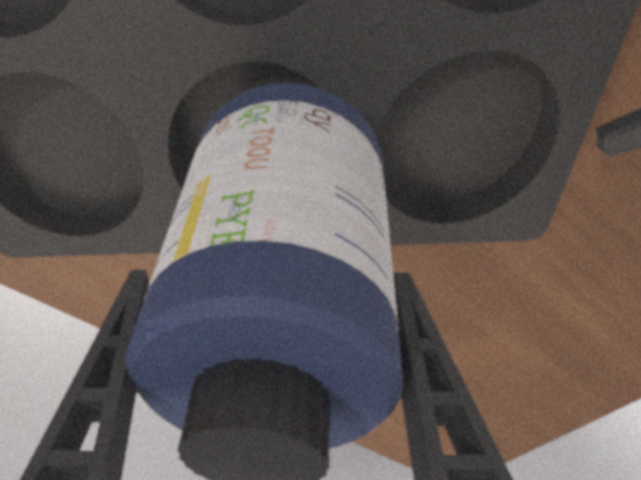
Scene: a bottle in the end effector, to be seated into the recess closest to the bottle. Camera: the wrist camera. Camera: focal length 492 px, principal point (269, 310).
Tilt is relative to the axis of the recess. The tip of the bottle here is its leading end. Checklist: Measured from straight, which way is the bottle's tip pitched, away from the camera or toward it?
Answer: The tip is pitched 6° toward the camera.
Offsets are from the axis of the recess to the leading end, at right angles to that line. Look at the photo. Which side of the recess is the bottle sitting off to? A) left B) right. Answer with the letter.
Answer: B
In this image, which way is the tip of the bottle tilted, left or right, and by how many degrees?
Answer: Right, 5 degrees
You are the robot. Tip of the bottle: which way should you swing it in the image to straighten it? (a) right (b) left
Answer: b
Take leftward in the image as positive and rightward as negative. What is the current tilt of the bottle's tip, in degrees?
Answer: -5°
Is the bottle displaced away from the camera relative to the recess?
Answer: No
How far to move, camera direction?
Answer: 2.5 mm away from the camera.
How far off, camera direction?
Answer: 2.5 mm too close to the camera.
